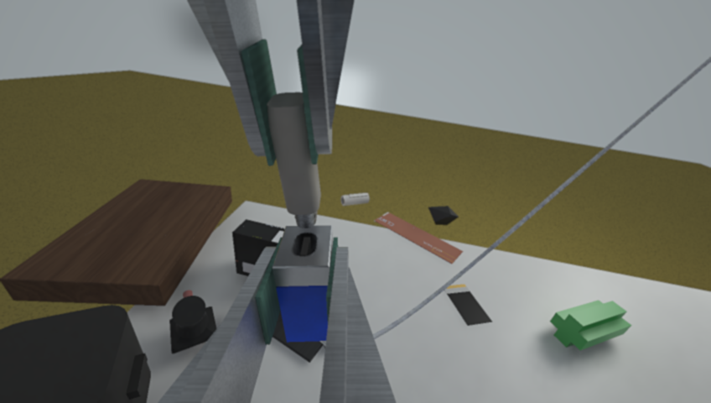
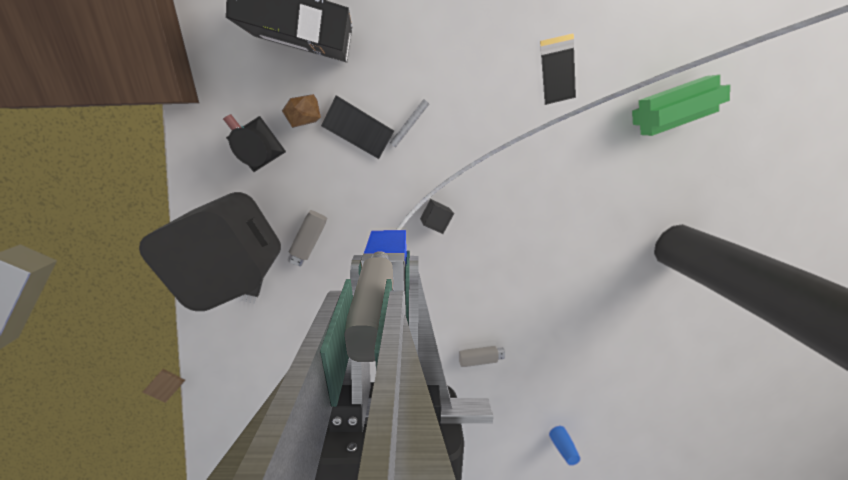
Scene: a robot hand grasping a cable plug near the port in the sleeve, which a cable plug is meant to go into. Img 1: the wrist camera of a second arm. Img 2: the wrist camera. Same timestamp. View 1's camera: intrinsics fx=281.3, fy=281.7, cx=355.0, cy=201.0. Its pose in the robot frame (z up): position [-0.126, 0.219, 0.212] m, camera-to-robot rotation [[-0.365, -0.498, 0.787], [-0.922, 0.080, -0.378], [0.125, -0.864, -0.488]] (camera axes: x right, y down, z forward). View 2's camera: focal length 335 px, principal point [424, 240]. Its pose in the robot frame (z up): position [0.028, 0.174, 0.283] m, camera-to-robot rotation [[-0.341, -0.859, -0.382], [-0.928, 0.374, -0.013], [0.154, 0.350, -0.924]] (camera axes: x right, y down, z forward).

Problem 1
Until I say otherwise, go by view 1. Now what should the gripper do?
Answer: Tilt the cable plug's tail end 3 degrees right and 6 degrees to the far side, pivoting on its leading end. Shift the cable plug 1.8 mm left and 12.3 mm to the near side. Then slide it straight in.
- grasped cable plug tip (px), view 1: [307, 218]
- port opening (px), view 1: [305, 243]
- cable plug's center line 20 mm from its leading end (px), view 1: [300, 176]
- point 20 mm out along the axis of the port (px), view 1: [300, 197]
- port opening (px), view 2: [383, 285]
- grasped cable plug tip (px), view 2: [380, 264]
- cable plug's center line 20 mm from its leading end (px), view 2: [374, 291]
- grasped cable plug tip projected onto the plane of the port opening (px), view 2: [381, 260]
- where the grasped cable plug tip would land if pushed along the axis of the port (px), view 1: [307, 224]
